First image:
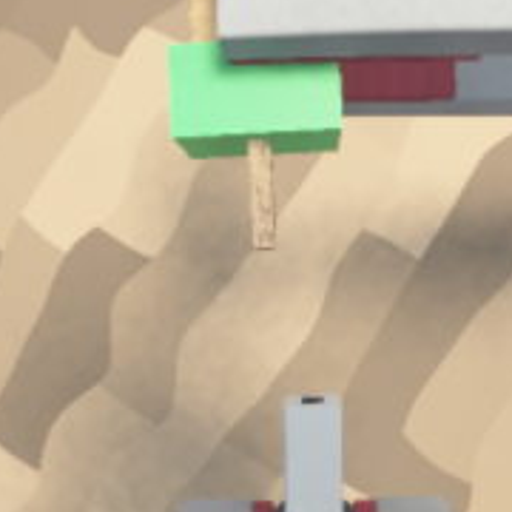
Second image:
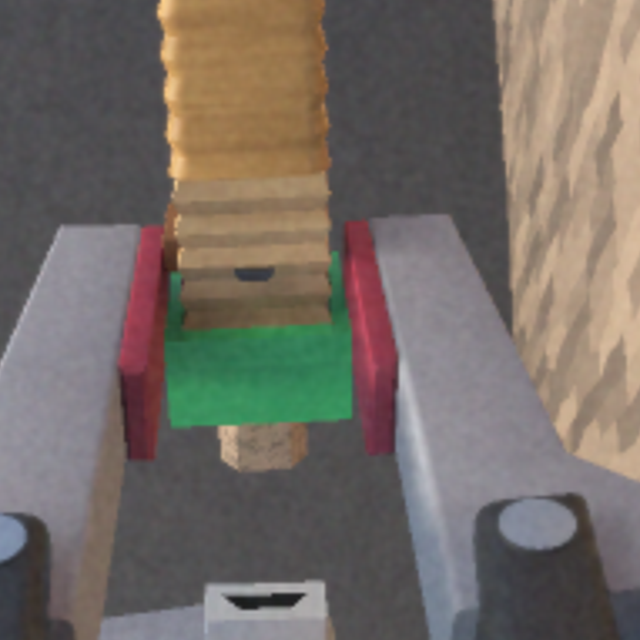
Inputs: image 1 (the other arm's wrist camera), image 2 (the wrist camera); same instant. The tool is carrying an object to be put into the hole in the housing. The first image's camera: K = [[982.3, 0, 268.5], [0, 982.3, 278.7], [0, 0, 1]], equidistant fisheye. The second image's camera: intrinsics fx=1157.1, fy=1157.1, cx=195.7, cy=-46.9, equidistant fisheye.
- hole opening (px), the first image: (312, 400)
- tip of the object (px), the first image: (266, 248)
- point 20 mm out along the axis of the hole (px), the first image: (308, 207)
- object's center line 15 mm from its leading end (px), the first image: (259, 106)
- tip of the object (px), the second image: (264, 464)
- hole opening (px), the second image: (265, 601)
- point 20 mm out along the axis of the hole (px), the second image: (262, 459)
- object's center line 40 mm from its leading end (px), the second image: (246, 99)
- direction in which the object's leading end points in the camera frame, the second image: [0.06, 0.98, 0.19]
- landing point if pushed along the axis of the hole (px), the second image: (266, 573)
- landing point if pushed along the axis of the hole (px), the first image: (268, 400)
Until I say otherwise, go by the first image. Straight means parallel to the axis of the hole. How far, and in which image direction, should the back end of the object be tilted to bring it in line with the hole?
1.7° to the right
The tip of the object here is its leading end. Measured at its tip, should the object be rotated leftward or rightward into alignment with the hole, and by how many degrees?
Leftward, 1.7°
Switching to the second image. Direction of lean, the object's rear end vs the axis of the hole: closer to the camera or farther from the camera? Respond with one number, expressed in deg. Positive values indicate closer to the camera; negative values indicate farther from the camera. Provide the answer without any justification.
-1.7
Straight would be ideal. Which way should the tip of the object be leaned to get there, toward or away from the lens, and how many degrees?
Away from the lens, 1.7°
